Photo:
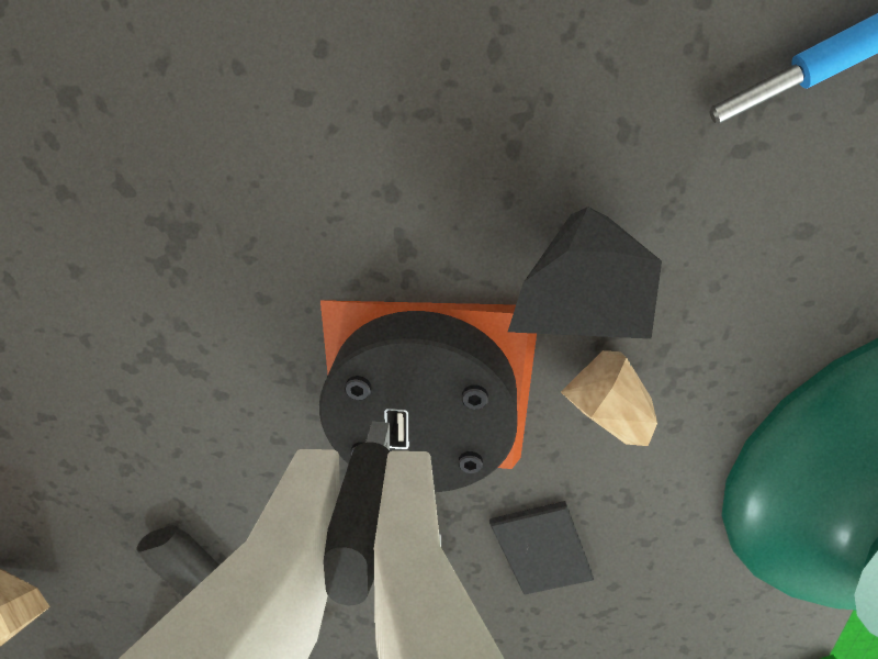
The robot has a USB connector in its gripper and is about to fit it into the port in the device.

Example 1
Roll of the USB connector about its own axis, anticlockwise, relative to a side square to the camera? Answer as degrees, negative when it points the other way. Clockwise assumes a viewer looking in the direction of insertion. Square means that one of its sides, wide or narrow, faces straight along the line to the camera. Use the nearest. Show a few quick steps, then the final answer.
Across its tip, its midline runs from (372, 440) to (389, 441)
Square to the camera, that would run from (372, 438) to (389, 442)
So it's rolled about 13° anticlockwise
Final answer: +13

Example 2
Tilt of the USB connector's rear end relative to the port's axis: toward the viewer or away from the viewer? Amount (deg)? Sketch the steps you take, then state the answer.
Tip at (381, 440)
30 mm back along its center line: (358, 528)
If it were straight, that would be at (354, 538)
The difference has a component of 10.5 px toward the viewer
At about 3.08 px/mm, that's 10.5 / 3.08 = 3.4 mm
Its rear end leans asin(3.4 / 30) = 7° that way, so its tip points away from the viewer
Final answer: 7° toward
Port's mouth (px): (396, 429)
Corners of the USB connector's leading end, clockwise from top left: (371, 420), (389, 421), (390, 460), (372, 459)
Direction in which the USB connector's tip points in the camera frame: [0.07, -0.43, 0.90]
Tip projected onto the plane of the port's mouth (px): (385, 423)
